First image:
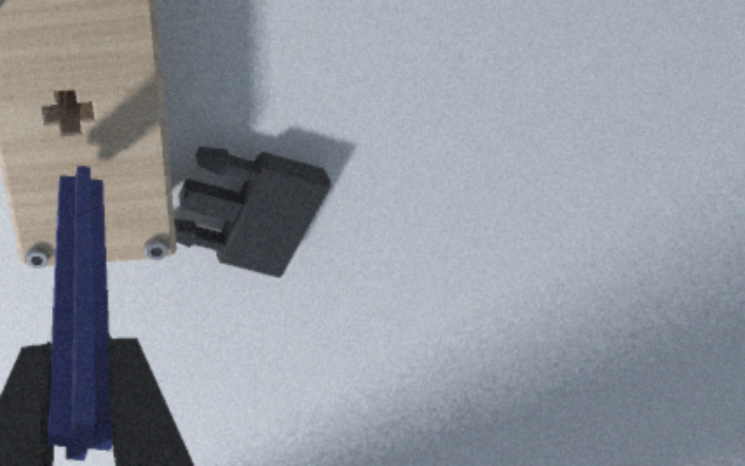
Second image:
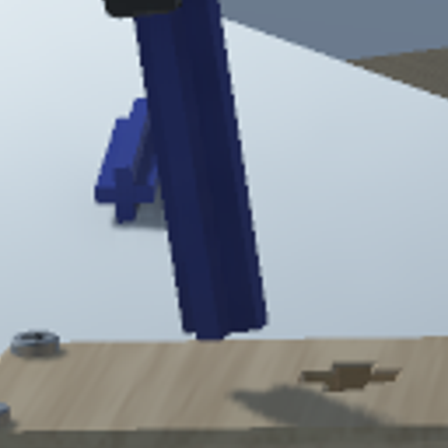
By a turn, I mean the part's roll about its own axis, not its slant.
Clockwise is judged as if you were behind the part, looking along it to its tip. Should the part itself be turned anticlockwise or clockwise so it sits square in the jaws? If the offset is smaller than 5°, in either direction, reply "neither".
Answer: Anticlockwise
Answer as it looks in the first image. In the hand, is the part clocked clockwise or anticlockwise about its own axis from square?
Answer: Clockwise
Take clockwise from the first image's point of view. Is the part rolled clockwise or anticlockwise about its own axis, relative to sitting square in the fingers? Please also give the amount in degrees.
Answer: Clockwise, 16°
